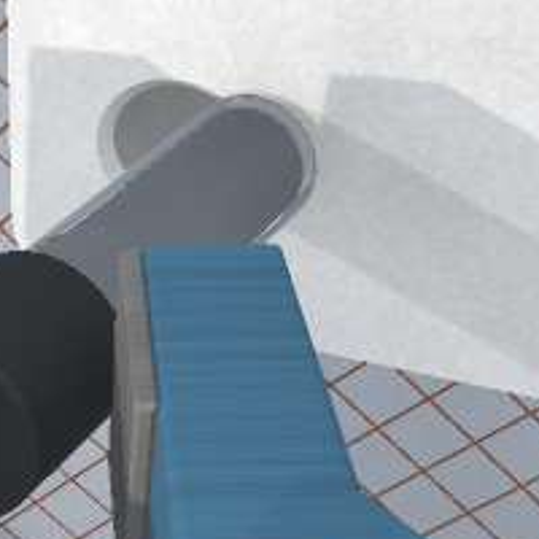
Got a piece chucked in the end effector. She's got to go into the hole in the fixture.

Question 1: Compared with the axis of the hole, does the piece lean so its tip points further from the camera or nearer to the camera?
Further
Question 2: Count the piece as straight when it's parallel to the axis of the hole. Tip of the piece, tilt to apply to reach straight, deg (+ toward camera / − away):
6.4°
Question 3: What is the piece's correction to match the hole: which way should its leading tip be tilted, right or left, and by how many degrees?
Left, 13.0 degrees
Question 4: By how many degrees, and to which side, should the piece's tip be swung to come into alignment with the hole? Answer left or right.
13.0 degrees, left
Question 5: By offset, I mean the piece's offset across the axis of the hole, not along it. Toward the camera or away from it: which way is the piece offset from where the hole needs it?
Toward
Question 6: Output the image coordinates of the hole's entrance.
(177, 154)
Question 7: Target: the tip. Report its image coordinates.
(255, 157)
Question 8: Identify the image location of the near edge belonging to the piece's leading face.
(282, 108)
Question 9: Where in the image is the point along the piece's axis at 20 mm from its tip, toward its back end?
(161, 238)
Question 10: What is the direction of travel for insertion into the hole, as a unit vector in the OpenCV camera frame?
[0.35, -0.66, 0.66]
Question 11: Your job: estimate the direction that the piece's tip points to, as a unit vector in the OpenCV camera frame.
[0.51, -0.48, 0.71]
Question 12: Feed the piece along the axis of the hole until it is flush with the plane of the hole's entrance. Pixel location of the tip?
(259, 148)
